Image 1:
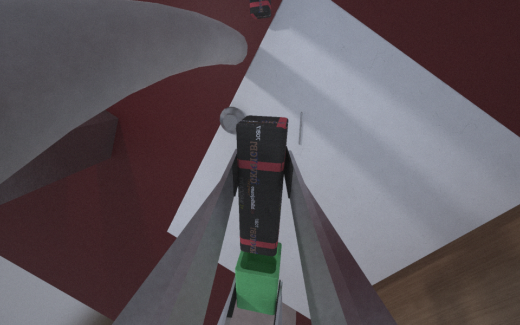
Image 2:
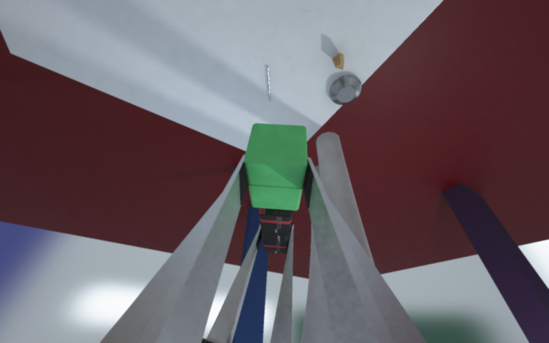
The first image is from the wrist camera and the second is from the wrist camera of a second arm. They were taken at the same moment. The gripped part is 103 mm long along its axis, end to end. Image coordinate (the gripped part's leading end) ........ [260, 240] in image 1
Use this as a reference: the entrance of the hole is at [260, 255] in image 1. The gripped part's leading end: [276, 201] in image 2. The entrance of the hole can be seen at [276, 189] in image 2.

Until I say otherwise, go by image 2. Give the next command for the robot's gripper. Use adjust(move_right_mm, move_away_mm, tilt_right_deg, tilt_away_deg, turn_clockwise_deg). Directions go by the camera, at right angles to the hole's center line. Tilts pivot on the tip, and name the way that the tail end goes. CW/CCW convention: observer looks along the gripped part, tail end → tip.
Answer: adjust(0.0, -0.2, 0, 0, 0)
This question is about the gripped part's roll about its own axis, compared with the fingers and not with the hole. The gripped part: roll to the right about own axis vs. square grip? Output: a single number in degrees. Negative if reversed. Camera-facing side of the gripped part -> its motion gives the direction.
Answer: 8.4
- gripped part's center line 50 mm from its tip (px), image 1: [262, 191]
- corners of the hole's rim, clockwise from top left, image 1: [247, 239], [278, 244], [275, 274], [238, 268]
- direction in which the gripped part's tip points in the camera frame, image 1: [-0.02, 0.91, 0.42]
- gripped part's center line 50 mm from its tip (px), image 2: [276, 224]
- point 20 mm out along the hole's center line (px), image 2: [276, 201]
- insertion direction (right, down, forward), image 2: [0.00, -0.63, -0.78]
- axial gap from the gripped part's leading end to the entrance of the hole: 19 mm
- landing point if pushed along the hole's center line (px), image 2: [276, 189]
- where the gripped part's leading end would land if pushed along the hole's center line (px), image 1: [260, 255]
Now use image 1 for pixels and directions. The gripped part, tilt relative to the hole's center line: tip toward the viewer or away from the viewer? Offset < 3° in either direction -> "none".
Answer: none
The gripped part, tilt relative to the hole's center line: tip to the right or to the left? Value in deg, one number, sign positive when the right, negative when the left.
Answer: 0.1
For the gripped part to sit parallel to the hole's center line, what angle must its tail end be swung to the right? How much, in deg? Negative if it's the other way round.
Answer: 0.1
